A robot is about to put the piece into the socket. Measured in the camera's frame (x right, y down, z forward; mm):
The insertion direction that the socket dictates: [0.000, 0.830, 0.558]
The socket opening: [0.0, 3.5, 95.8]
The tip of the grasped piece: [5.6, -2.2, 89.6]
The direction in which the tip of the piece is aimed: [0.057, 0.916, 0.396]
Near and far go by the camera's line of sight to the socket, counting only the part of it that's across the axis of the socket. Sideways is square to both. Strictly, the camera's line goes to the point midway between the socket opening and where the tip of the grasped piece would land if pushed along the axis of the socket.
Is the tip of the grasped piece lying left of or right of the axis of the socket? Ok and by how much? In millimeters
6 mm right

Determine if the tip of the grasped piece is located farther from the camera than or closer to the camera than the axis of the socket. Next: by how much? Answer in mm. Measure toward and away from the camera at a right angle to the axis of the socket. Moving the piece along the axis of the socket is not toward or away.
2 mm closer

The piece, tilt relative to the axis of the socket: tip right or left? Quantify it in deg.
4° right

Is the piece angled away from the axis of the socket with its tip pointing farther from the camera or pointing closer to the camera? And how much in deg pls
10° closer
